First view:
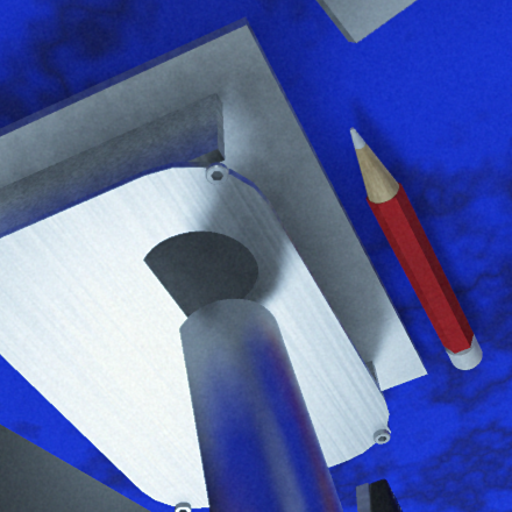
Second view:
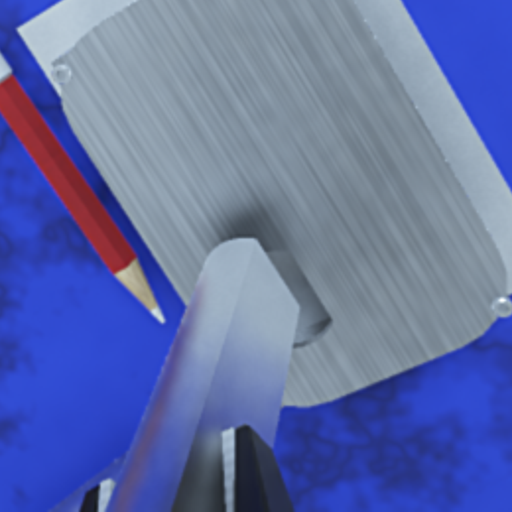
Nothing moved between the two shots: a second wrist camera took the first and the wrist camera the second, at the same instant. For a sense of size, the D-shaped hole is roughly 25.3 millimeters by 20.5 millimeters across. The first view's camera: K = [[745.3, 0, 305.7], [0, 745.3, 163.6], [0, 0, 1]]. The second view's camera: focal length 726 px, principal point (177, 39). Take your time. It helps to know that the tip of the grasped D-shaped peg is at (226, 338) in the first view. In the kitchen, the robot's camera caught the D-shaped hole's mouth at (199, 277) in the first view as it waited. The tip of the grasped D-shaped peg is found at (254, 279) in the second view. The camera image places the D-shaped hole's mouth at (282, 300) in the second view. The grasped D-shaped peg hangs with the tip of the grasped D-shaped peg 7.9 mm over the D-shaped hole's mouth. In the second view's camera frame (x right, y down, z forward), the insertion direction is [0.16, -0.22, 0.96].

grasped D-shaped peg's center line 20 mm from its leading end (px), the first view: (243, 408)
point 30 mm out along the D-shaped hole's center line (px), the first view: (198, 392)
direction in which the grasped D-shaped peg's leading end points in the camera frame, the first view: [-0.25, -0.46, 0.85]
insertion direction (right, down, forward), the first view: [-0.11, -0.56, 0.82]
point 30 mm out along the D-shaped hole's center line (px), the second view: (280, 388)
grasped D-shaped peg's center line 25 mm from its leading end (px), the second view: (229, 361)
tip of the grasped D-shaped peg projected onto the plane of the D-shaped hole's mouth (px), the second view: (256, 260)
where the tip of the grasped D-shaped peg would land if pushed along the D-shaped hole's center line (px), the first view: (225, 311)

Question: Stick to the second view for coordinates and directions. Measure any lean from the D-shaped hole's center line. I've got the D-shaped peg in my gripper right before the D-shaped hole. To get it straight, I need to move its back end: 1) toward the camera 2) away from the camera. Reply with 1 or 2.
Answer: 1

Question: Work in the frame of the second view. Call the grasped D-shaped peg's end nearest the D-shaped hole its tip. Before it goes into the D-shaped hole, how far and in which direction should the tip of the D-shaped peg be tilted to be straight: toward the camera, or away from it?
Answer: 7° away from the camera

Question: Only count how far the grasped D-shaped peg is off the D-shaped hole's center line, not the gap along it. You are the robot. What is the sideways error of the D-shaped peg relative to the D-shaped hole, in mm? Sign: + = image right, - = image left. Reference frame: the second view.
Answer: -6.7 mm

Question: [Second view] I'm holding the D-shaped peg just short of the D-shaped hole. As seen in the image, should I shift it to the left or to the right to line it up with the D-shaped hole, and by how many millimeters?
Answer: To the right, 6.7 mm

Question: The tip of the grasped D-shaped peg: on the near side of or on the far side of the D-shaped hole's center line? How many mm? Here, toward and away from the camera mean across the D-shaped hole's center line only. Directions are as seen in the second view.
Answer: near side, 9.4 mm

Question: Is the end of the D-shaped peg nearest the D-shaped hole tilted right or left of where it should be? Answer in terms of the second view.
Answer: right

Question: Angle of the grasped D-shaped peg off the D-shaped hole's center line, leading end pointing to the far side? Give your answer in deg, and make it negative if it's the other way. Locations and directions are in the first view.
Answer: 6

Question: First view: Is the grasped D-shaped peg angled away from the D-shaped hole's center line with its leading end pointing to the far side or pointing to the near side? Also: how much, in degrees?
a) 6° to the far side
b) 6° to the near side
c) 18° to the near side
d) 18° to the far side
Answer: a

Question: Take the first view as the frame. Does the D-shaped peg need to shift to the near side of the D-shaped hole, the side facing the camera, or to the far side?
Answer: near

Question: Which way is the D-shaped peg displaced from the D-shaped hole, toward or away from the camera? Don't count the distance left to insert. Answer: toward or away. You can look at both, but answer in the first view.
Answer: away
